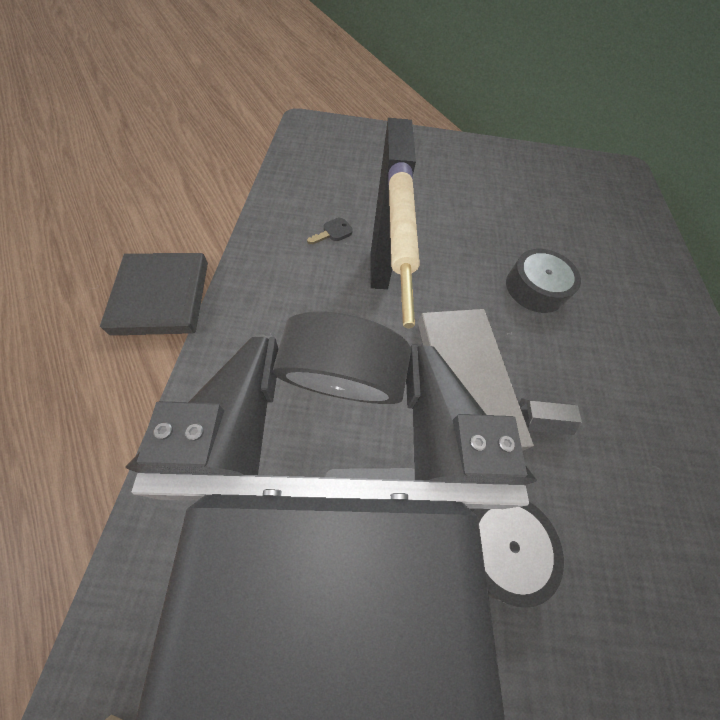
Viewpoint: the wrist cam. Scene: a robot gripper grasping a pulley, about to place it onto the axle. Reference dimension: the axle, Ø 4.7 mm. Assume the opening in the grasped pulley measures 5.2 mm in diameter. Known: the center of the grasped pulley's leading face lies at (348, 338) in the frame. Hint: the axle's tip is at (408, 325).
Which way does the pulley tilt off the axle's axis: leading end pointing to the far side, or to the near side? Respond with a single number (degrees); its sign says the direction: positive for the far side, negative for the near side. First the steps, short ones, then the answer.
If it were straight, the pulley would be seen about 59° from end-on
It's seen about 71° from end-on
Its back end leans 71 - 59 = 12° to the far side, so its leading end points to the near side
So: -12
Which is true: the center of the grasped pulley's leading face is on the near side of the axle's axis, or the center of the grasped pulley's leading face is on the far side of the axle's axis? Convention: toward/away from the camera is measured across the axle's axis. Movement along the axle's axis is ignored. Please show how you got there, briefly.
Leading end at (348, 338), axle at (408, 325)
Gap along the axis ≈ 6.4 mm
Pushed straight on, it lands at (349, 324)
Its miss has a component of 1.8 px to the near side
Scale that way ≈ 1.44 px/mm
Offset = 1.8 / 1.44 = 1.2 mm
So: Near side
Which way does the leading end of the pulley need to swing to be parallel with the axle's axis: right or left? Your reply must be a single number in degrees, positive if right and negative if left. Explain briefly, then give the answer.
Leading end at (348, 338)
10 mm back along its center line: (343, 363)
If it were straight, that would be at (347, 362)
The difference has a component of 5.2 px left
At about 2.7 px/mm, that's 5.2 / 2.7 = 1.9 mm
Its back end leans asin(1.9 / 10) = 11° that way, so its leading end points right
So: -11
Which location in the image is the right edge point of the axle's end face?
(415, 325)
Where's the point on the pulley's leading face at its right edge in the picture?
(411, 349)
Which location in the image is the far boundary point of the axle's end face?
(408, 328)
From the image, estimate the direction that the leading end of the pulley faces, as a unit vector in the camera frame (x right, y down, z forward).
[0.20, -0.94, 0.27]
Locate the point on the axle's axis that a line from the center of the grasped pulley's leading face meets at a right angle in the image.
(409, 339)
